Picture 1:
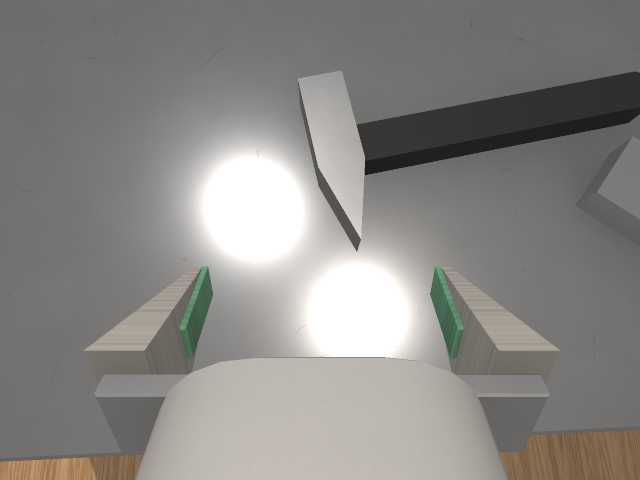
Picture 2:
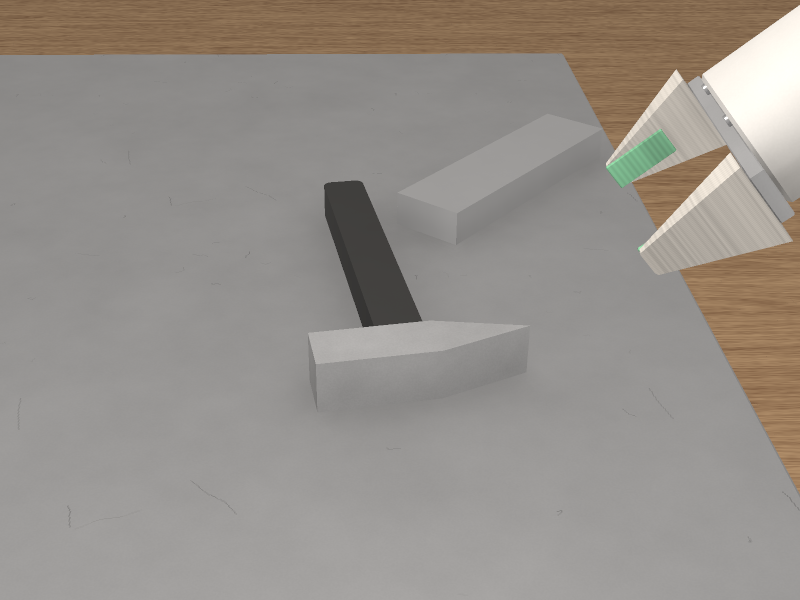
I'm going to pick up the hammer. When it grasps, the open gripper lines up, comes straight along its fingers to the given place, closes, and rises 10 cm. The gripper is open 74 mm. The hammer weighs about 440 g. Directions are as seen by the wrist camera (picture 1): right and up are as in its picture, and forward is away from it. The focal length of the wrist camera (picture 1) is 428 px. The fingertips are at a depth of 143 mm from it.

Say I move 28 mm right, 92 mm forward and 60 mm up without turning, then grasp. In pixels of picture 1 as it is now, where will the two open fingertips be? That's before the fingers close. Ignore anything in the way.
(303, 154) and (438, 154)

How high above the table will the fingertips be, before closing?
19 mm

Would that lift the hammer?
Yes
